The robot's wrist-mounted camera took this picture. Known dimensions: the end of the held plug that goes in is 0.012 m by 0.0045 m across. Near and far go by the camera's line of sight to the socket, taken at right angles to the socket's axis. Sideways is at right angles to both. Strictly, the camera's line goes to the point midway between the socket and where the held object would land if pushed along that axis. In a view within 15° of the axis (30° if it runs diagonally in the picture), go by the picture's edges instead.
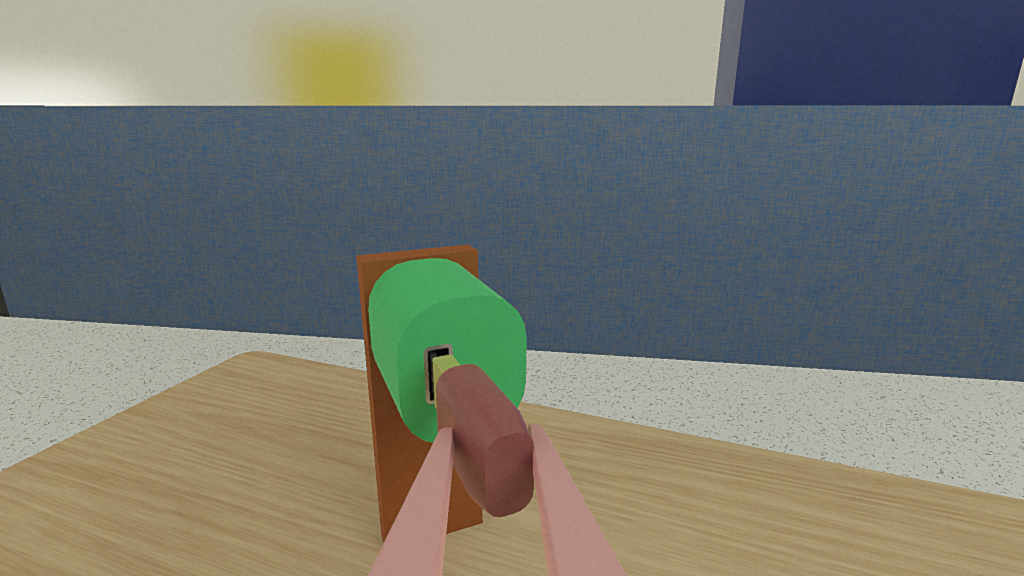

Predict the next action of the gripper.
It's lined up and straight, so guide it straight in.
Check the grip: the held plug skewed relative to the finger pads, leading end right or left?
Left
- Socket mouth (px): (439, 374)
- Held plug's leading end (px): (443, 380)
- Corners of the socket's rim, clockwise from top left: (427, 350), (448, 347), (450, 396), (429, 401)
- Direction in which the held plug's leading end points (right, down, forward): [-0.41, -0.28, 0.87]
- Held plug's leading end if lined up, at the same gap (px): (443, 380)
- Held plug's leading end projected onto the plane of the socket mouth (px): (439, 374)
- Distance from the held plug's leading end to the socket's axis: 0.0 mm
